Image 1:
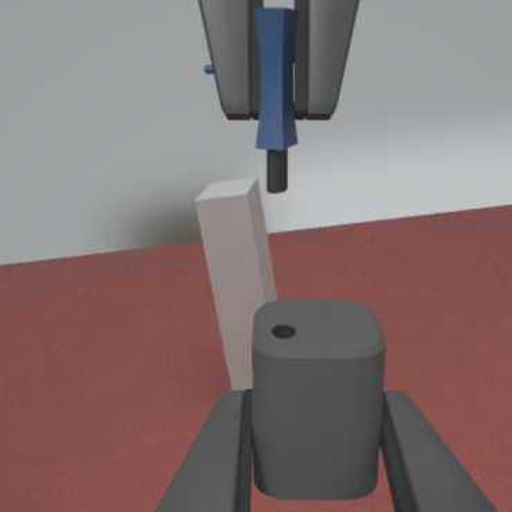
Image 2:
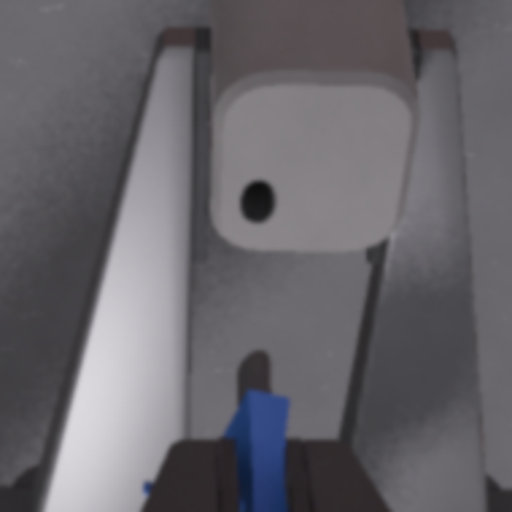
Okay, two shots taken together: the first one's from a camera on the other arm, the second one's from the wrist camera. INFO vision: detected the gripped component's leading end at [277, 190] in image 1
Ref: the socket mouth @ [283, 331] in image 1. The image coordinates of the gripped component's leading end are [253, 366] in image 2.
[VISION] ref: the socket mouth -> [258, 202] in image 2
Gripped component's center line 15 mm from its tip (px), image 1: [277, 96]
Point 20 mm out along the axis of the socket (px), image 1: [284, 223]
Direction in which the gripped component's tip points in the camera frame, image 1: [0.00, 0.93, 0.38]
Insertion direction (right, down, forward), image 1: [0.00, 0.93, 0.38]
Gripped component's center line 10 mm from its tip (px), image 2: [256, 438]
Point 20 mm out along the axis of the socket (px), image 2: [263, 323]
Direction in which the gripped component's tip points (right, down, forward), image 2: [0.00, -0.76, 0.66]
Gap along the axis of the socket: 26 mm
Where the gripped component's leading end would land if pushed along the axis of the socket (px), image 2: [247, 206]
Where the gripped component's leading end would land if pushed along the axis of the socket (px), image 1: [276, 332]
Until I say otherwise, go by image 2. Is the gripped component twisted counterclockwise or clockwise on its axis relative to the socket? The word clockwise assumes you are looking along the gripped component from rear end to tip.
Clockwise
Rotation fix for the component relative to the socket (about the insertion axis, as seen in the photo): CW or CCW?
CCW
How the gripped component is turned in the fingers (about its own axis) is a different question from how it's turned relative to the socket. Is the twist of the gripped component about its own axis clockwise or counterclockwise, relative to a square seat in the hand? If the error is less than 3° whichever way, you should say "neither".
Clockwise
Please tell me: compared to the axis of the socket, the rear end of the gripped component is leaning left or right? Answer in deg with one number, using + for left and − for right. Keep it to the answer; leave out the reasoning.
0
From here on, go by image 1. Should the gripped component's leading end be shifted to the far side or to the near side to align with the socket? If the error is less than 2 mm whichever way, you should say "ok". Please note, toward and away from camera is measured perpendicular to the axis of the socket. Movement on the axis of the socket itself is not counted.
ok
